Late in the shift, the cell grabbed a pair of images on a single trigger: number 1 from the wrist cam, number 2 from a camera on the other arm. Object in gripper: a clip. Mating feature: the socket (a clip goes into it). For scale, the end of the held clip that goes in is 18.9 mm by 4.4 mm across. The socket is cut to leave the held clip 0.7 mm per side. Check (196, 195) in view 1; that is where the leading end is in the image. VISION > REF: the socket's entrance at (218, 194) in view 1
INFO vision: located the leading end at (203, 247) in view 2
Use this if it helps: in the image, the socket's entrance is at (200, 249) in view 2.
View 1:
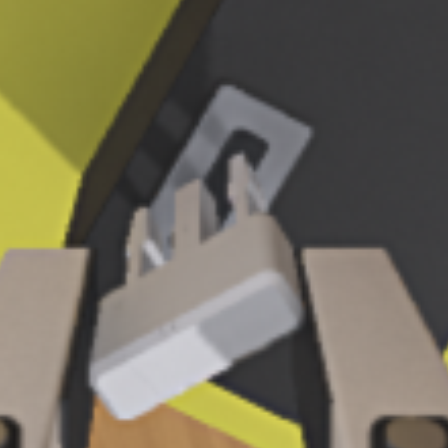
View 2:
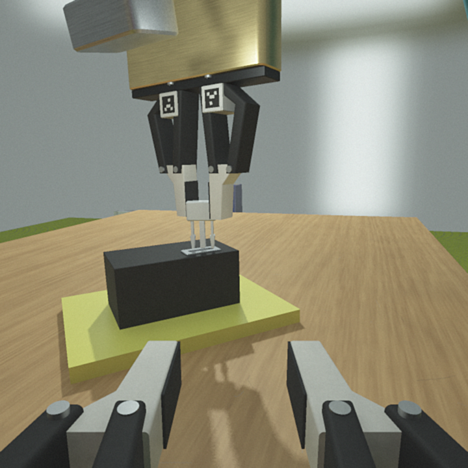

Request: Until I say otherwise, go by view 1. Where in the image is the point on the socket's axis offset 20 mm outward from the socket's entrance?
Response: (221, 267)
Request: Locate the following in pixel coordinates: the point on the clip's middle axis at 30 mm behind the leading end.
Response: (196, 317)
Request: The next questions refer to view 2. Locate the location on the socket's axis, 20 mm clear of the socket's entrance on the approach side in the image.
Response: (199, 224)
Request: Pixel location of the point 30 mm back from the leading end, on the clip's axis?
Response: (201, 209)
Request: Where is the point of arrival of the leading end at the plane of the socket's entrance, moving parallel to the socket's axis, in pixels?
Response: (203, 250)
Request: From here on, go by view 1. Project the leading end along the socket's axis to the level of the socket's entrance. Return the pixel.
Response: (196, 188)
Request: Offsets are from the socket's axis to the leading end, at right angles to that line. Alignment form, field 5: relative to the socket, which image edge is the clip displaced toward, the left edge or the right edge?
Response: Left edge
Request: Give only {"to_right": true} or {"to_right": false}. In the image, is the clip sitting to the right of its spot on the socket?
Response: {"to_right": false}
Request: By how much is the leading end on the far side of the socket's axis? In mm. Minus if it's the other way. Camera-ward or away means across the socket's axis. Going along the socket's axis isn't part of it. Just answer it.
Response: -1
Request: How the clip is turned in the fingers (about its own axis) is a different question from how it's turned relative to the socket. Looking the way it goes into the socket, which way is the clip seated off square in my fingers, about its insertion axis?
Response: Counterclockwise
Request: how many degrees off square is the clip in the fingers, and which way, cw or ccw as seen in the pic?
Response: 31° ccw
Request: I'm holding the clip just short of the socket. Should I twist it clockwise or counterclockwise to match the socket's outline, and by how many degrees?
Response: Counterclockwise, 30 degrees.
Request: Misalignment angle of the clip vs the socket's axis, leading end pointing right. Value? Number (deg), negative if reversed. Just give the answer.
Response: 0
